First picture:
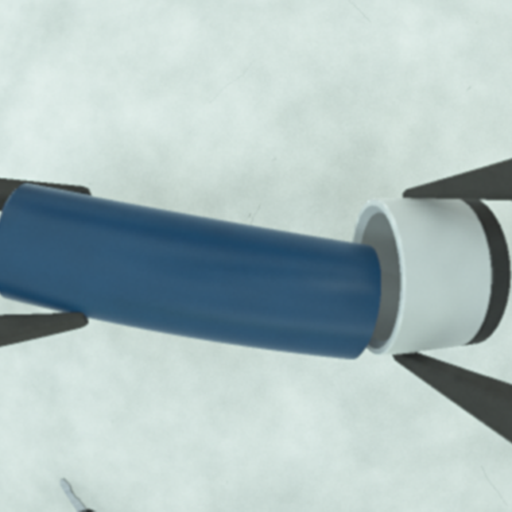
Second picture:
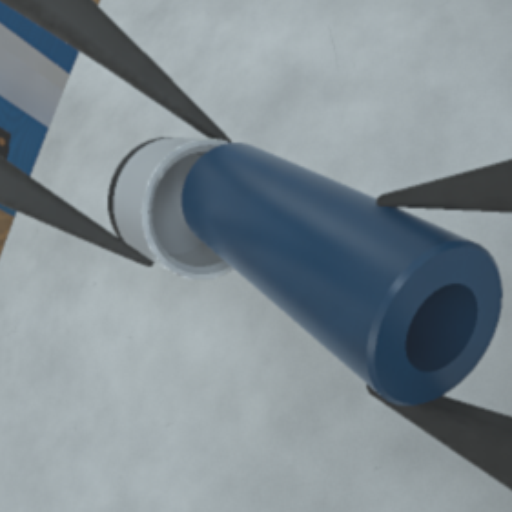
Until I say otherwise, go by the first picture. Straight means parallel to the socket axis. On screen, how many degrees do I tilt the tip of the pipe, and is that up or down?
10°, up
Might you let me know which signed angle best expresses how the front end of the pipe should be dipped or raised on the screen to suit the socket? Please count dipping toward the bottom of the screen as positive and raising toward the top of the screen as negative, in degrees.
-10°
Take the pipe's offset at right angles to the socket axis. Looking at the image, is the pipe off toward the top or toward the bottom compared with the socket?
It's off toward the bottom of the image.
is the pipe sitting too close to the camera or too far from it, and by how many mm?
too far from the camera, 4.2 mm
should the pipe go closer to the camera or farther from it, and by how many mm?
closer to the camera, 4.2 mm
